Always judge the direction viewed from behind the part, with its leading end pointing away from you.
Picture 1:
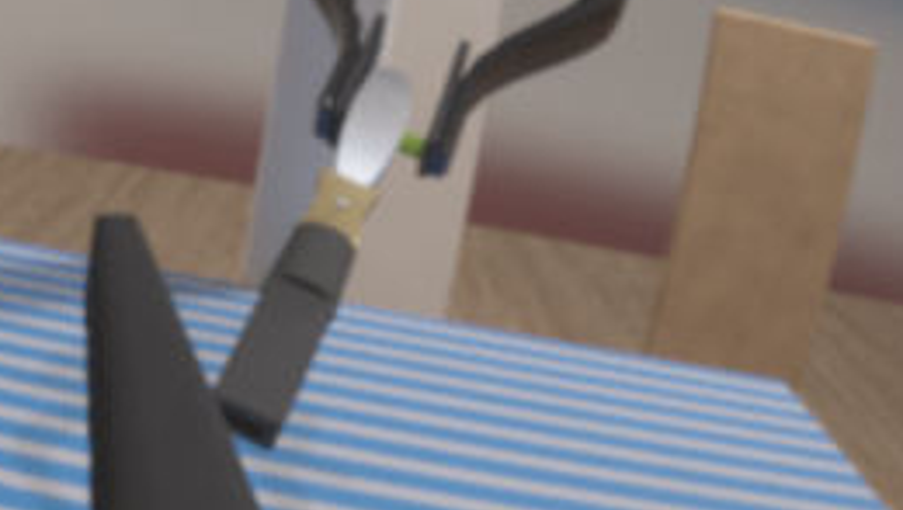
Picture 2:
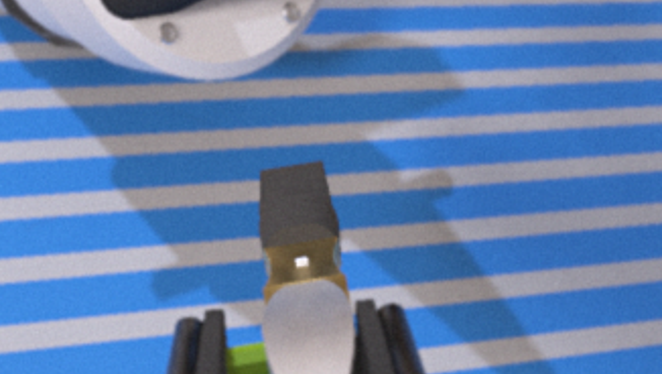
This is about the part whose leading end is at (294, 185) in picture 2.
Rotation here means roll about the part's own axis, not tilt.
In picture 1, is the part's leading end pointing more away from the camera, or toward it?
toward
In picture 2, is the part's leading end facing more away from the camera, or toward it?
away
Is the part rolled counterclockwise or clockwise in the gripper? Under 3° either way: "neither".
counterclockwise
